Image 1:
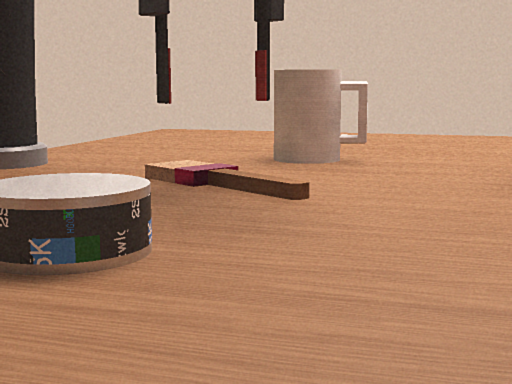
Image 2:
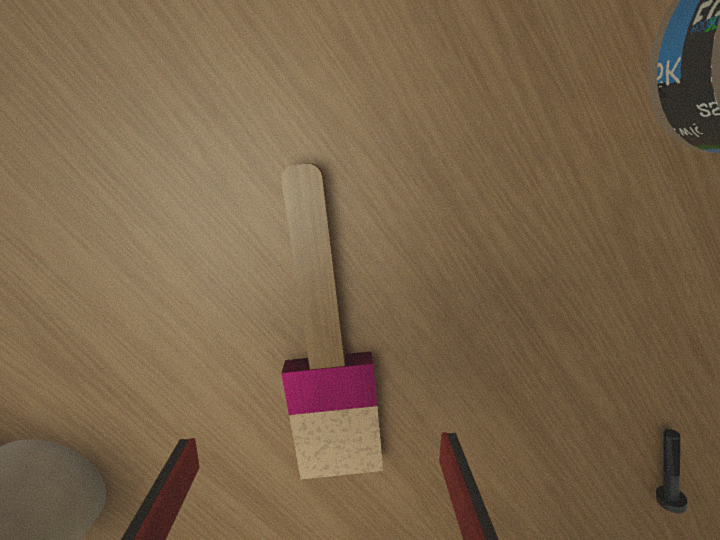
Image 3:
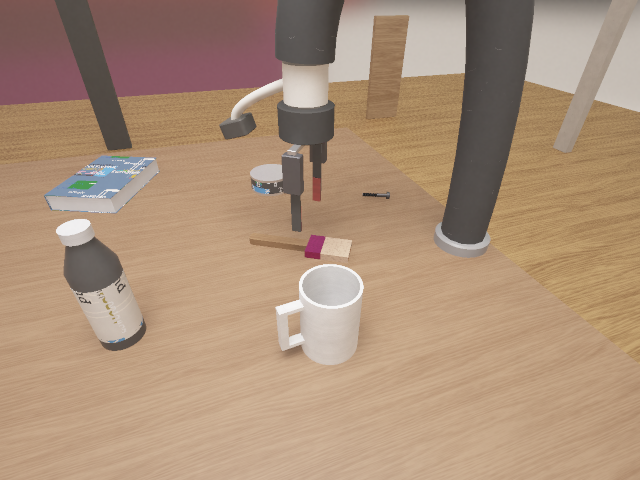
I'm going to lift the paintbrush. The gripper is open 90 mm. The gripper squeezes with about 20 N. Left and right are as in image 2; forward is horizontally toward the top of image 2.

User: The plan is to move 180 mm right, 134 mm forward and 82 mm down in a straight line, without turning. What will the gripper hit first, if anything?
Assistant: The can
